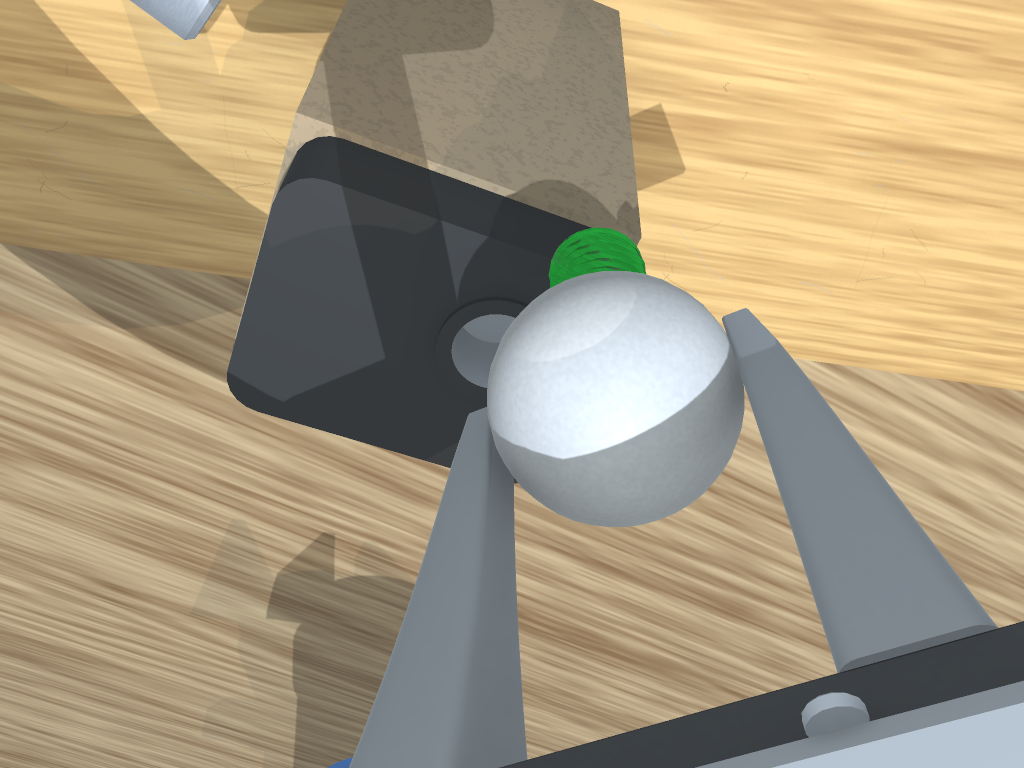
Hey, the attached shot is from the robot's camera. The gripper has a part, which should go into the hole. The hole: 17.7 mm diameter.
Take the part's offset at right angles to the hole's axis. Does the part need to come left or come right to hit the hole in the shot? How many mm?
Left, 19 mm

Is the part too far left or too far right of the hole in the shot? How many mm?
Right, 19 mm

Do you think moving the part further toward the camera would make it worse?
Yes

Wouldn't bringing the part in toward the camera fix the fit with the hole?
No

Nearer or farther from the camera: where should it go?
farther
